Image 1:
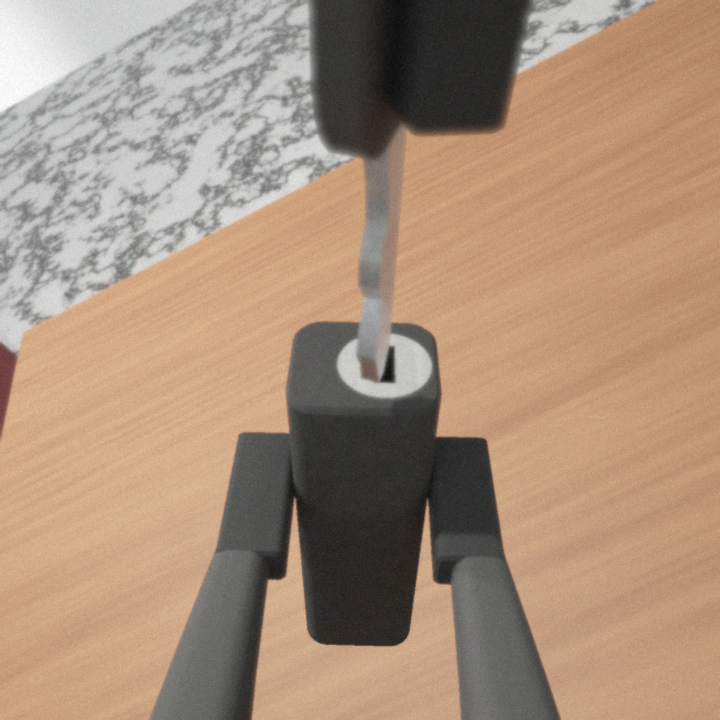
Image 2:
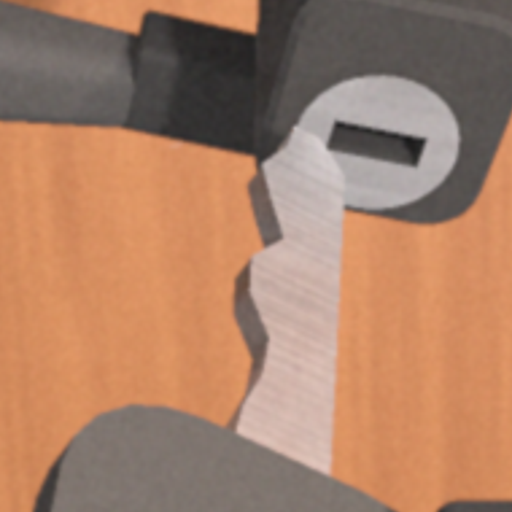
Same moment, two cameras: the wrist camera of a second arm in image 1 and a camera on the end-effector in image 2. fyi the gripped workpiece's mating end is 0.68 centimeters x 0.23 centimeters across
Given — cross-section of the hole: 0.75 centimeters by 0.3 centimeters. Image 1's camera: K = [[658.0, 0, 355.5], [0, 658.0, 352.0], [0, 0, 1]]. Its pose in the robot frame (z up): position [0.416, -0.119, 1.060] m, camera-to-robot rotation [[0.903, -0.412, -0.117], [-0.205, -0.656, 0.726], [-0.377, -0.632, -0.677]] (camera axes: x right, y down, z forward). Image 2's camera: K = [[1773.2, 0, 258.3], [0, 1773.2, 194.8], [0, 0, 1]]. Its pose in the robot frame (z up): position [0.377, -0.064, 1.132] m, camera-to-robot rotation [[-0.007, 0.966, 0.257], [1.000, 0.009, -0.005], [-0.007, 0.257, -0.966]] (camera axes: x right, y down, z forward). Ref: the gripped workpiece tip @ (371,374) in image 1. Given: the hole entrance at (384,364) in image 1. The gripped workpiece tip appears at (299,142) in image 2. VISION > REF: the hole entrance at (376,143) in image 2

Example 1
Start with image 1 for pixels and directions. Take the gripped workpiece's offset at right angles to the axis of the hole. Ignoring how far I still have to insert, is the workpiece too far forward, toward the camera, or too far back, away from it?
It's too far forward.

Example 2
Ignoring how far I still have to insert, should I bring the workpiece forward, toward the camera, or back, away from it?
I should bring it back.

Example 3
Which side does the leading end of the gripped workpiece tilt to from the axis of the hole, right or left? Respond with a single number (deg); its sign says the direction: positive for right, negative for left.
-0.9

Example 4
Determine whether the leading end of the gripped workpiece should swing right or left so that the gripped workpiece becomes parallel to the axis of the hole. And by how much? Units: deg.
0.9° right

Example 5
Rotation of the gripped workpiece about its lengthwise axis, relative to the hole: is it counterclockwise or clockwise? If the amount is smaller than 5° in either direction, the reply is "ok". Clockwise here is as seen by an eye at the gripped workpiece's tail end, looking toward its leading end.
Clockwise

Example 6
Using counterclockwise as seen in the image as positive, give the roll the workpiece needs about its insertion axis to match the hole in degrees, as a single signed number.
16.8

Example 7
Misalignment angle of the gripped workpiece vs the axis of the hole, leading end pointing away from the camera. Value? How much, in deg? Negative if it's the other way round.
3.2

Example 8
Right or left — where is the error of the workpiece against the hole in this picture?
Left

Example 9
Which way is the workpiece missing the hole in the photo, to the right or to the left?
It's missing it to the left.
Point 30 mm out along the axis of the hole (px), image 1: (394,156)
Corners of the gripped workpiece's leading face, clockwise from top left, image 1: (365,367), (383,371), (378,383), (360,378)
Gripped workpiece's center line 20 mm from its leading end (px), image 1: (379,242)
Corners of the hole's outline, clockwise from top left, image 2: (334,119), (428,138), (417,167), (325,149)
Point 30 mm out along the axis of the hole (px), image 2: (396,418)
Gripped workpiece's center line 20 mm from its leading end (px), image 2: (284,321)
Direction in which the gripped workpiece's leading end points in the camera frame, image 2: [0.07, -0.61, 0.79]
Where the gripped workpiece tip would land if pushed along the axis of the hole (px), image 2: (298,108)
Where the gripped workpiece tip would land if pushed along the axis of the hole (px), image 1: (371,399)
